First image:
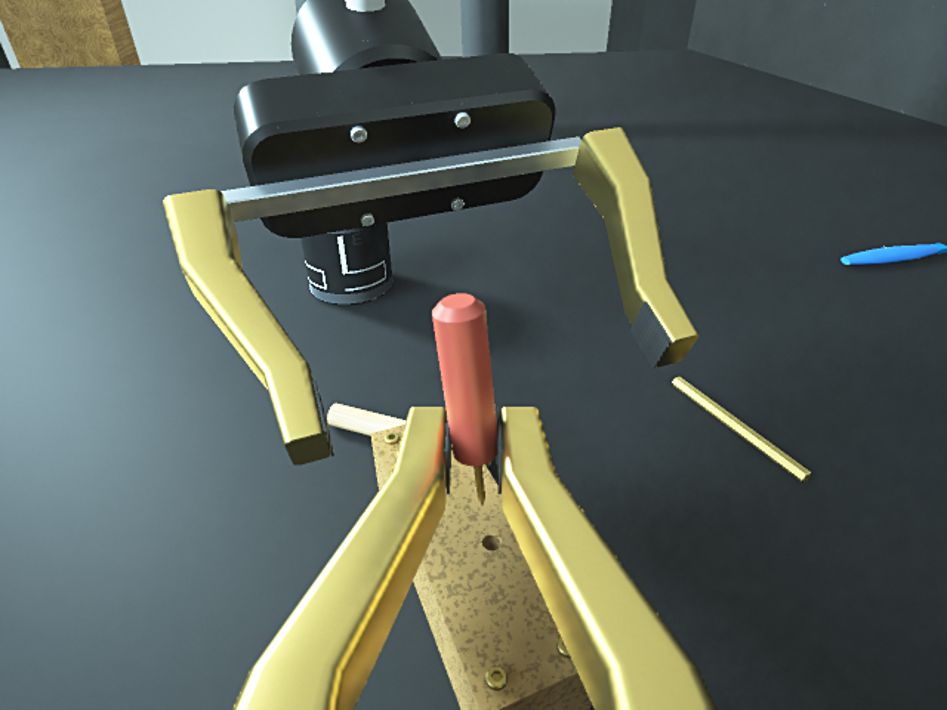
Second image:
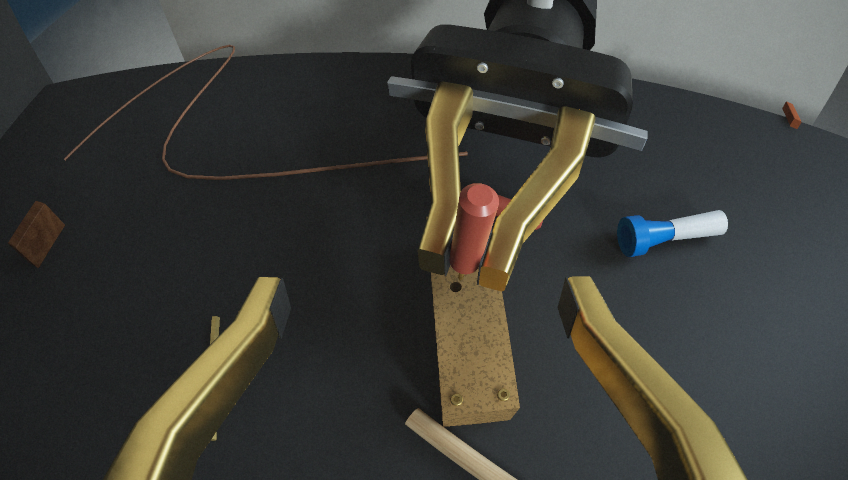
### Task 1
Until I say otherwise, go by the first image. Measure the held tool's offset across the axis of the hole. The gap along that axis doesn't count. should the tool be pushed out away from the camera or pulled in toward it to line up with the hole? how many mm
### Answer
pulled in toward the camera, 2.6 mm
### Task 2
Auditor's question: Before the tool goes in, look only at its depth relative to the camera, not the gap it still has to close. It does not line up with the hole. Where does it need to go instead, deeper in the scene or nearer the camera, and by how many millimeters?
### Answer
Nearer the camera, 2.6 mm
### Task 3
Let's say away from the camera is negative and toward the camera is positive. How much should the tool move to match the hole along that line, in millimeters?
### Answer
+2.6 mm
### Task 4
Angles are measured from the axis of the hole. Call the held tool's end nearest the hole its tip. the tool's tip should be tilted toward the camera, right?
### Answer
no
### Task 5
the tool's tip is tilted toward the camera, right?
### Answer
yes
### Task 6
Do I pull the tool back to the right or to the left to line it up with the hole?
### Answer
right
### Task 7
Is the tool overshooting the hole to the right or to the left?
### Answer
left
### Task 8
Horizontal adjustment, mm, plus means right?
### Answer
2.5 mm
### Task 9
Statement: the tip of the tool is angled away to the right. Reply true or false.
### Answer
true
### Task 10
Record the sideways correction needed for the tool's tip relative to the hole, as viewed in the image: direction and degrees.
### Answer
Left, 5.5°
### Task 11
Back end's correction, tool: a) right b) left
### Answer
a
